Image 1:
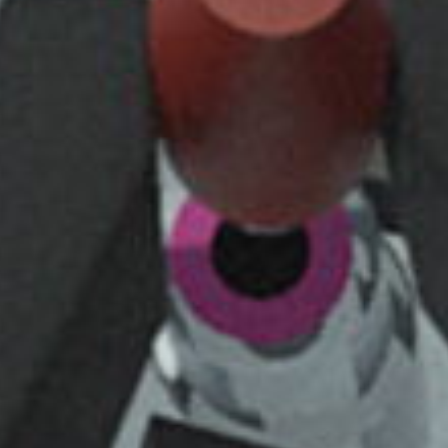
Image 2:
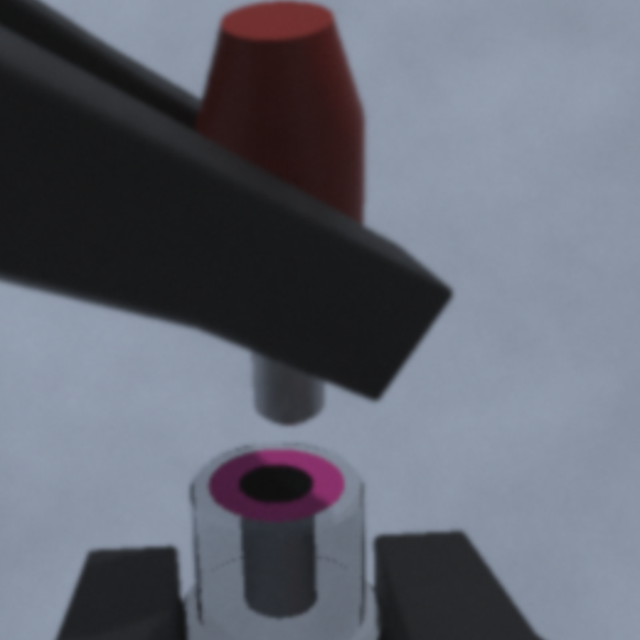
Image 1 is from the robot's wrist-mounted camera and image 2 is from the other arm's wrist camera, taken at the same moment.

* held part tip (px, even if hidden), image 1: [265, 189]
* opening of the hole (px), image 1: [260, 249]
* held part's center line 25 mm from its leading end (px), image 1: [270, 15]
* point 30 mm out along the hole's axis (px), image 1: [198, 33]
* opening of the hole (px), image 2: [276, 483]
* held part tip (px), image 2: [289, 411]
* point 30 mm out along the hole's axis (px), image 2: [261, 124]
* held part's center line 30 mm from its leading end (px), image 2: [277, 44]
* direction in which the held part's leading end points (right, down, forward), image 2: [0.09, 0.85, 0.52]
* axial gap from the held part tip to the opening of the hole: 6.9 mm
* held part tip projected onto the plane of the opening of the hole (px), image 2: [292, 487]
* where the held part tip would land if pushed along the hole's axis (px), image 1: [276, 233]
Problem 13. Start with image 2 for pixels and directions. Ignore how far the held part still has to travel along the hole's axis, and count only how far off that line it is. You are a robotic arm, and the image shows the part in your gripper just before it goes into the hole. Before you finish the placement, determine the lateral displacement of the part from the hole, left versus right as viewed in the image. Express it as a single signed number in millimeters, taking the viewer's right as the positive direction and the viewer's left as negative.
+1.3 mm
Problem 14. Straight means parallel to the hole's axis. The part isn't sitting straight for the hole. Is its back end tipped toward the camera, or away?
Toward
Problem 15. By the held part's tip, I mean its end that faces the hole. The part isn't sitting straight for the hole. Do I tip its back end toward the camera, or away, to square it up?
Away
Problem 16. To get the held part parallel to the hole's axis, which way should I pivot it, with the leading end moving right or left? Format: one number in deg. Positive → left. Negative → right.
0
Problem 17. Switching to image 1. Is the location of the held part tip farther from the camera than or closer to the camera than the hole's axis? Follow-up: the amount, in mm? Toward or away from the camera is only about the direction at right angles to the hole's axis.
farther, 0.7 mm
